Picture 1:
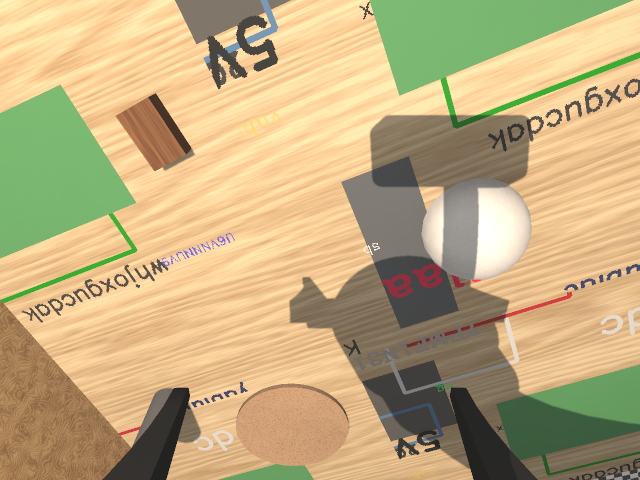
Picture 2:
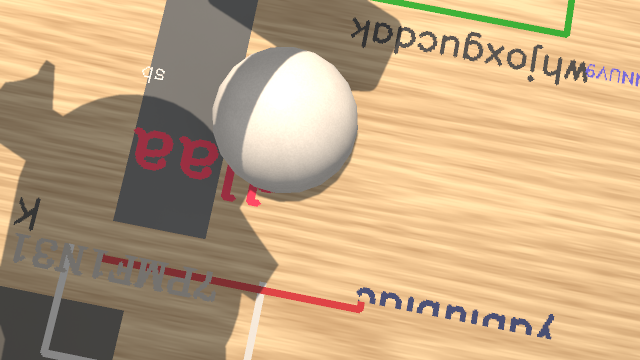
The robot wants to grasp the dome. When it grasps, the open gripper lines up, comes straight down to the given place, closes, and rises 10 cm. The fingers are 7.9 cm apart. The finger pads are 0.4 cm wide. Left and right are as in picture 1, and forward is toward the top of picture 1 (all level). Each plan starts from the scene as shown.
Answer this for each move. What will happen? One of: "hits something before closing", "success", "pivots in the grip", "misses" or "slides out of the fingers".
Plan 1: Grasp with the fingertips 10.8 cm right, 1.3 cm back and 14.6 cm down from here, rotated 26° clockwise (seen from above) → slides out of the fingers
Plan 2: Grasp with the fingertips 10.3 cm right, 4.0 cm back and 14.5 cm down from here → slides out of the fingers
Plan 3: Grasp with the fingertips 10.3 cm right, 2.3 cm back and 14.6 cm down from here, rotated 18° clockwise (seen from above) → slides out of the fingers
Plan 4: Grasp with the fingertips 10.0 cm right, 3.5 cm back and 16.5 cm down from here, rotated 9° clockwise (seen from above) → success
